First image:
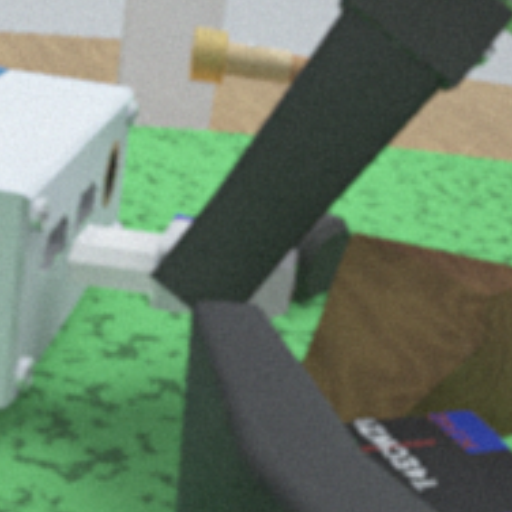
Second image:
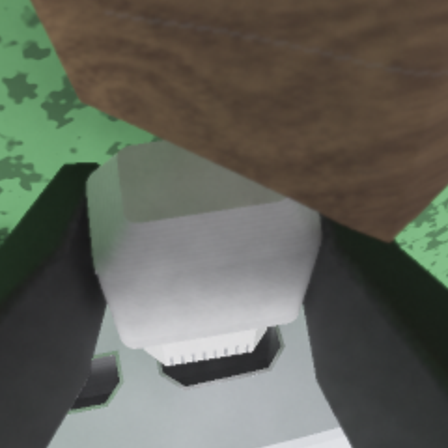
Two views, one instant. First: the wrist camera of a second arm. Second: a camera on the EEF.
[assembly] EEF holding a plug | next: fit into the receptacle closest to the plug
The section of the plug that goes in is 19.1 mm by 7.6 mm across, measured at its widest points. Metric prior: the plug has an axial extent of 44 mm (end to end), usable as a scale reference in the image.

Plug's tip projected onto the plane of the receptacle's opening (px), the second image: [206, 348]

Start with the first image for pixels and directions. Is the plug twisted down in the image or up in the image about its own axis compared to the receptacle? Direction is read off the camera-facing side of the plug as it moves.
Up
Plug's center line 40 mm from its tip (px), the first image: [273, 278]
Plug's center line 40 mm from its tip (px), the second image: [201, 194]

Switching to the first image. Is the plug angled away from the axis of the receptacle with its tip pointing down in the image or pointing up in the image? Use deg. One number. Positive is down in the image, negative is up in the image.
+3

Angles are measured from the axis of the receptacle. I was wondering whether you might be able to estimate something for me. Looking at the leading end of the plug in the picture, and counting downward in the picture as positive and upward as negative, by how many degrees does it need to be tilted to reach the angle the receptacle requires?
-3°
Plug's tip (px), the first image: [79, 250]
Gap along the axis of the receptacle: 0.5 cm
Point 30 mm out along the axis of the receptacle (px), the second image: [220, 260]
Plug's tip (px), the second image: [205, 336]
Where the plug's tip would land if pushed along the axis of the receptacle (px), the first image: [57, 246]

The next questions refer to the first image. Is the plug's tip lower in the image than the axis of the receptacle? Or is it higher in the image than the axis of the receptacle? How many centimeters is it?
Lower, 0.1 cm
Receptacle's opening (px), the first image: [55, 242]

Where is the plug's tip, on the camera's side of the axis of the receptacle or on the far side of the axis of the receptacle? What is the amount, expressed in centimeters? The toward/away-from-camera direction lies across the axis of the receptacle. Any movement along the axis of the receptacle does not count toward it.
Far side, 0.3 cm

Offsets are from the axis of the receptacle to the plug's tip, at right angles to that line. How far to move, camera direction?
3 mm toward the camera.
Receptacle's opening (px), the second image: [221, 355]

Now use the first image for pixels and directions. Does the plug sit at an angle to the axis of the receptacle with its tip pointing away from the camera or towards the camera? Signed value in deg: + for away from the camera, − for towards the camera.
+1
